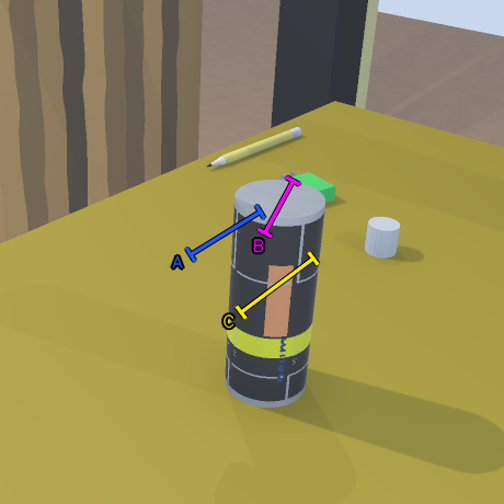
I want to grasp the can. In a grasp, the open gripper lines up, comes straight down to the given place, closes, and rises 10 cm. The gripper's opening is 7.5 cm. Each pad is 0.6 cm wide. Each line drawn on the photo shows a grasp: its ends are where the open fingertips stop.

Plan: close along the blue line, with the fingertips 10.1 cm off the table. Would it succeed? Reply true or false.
false
